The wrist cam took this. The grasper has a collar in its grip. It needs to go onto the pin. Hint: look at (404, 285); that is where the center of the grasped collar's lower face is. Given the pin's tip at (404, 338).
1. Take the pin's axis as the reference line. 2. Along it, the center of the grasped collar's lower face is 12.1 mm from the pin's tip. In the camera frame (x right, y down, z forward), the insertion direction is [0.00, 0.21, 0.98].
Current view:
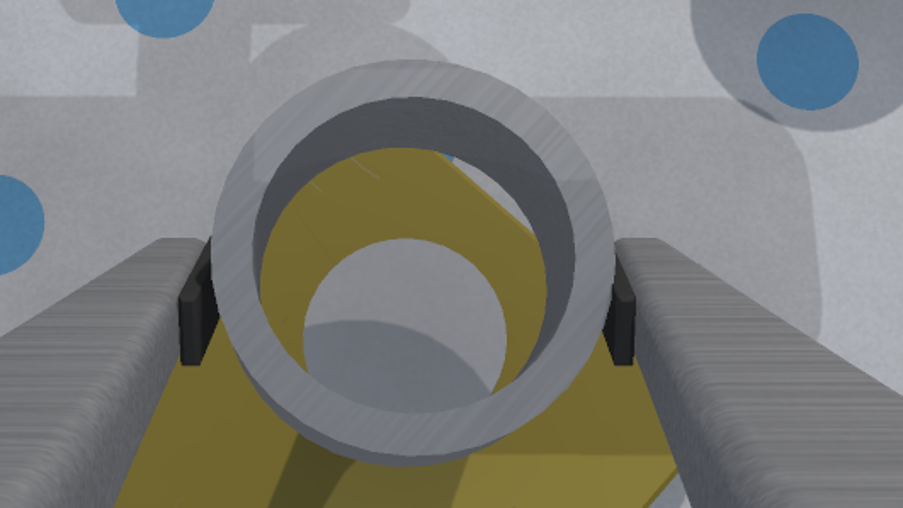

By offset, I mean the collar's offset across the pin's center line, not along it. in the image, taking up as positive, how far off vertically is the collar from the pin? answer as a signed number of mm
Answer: +3.4 mm

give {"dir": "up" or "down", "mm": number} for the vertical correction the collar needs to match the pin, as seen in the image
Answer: {"dir": "down", "mm": 3.4}

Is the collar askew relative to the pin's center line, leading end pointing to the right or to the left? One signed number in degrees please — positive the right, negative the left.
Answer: -4

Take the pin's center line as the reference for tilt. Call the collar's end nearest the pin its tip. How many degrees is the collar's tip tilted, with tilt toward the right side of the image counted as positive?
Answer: -4°

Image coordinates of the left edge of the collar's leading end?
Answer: (223, 283)

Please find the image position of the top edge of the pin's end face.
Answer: (405, 238)

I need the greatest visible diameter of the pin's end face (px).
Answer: 203

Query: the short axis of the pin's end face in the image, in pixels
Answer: 200

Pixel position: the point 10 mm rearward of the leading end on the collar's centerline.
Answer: (410, 265)

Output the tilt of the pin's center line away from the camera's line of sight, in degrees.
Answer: 8

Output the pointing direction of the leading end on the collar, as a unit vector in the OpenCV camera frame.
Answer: [-0.07, 0.22, 0.97]

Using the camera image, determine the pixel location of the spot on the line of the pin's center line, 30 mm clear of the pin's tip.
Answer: (399, 287)

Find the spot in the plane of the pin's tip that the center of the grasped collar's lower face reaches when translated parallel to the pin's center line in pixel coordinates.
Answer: (406, 306)

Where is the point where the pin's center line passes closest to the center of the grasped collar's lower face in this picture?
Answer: (402, 320)
